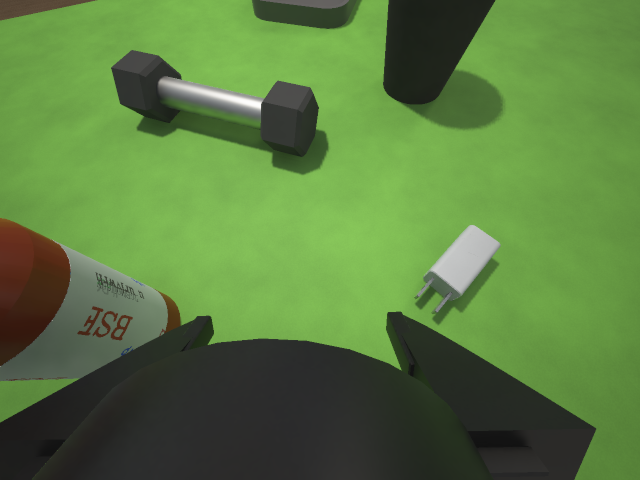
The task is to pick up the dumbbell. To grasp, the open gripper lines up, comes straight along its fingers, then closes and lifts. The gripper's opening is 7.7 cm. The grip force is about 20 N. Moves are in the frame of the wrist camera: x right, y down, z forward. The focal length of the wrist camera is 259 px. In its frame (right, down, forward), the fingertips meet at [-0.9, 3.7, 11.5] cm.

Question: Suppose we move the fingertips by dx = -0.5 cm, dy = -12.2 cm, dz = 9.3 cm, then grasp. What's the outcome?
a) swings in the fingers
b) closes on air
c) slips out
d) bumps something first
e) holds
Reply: a

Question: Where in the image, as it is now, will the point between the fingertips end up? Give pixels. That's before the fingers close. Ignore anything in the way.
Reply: [302, 133]
